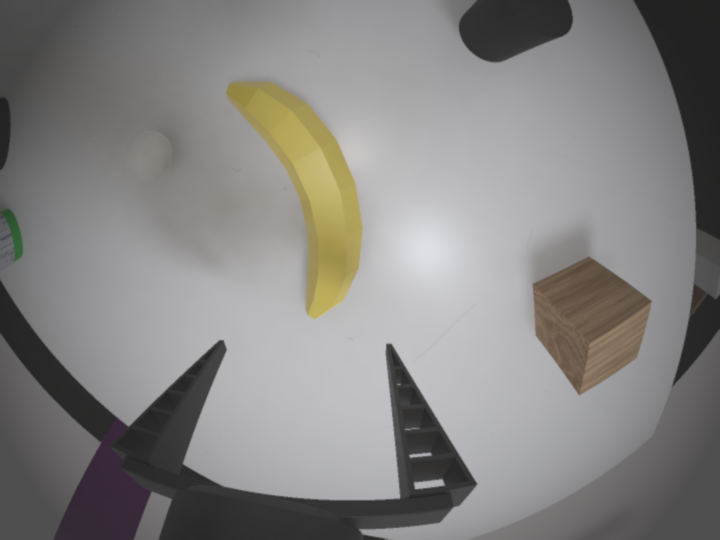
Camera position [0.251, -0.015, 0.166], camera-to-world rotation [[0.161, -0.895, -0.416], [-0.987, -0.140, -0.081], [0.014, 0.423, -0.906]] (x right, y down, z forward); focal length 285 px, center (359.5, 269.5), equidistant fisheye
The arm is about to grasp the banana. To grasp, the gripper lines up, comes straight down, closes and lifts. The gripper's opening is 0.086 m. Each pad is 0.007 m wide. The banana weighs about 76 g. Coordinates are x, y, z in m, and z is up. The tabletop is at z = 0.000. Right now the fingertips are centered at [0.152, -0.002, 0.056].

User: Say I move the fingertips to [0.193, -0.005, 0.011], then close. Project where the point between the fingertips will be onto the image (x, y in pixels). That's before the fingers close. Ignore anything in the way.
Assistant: [322, 244]

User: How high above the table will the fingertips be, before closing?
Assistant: 0.011 m

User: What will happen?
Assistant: It's held firmly, and lifts cleanly.
